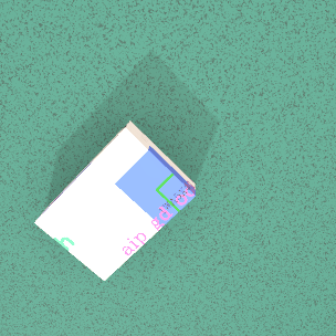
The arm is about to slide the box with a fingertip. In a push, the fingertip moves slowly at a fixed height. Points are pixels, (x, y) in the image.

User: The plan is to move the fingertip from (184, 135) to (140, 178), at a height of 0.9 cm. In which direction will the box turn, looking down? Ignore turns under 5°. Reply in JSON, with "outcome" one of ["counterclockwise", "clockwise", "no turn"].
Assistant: {"outcome": "no turn"}
